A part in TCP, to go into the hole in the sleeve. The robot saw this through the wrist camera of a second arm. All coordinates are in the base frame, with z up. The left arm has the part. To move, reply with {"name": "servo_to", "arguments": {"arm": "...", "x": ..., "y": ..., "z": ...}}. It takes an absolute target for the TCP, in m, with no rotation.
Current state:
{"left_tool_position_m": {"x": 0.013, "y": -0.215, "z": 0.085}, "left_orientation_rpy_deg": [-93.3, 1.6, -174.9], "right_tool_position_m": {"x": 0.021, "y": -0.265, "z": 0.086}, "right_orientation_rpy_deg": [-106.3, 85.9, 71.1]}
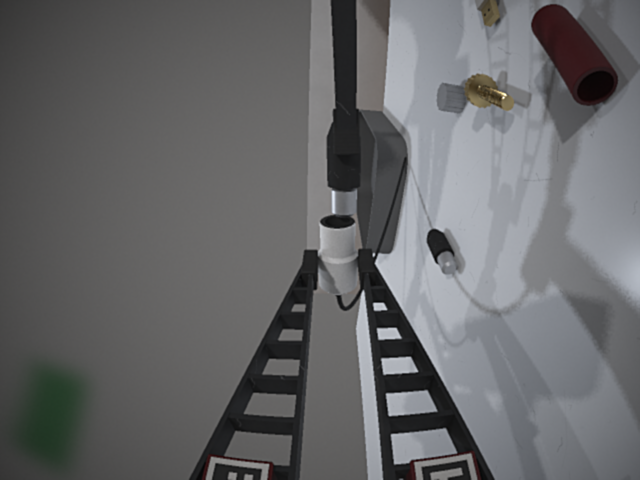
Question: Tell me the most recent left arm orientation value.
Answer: [-93.3, 1.6, -174.9]

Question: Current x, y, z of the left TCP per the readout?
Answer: {"x": 0.013, "y": -0.215, "z": 0.085}
